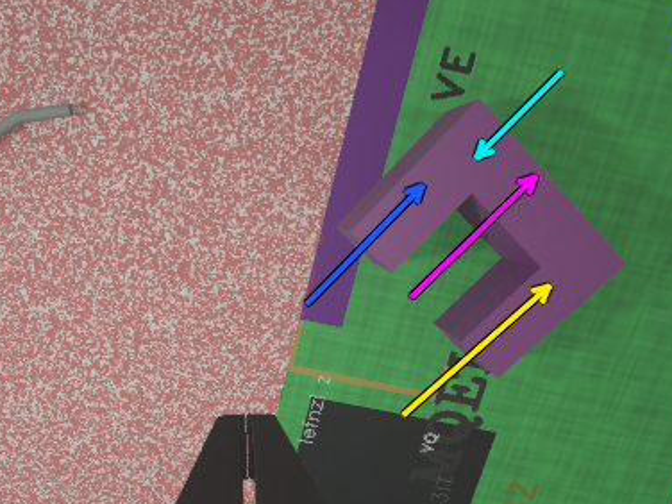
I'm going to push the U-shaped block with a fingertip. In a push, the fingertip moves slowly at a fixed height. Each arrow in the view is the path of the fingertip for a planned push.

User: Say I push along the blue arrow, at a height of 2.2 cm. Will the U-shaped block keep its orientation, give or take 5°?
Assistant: No
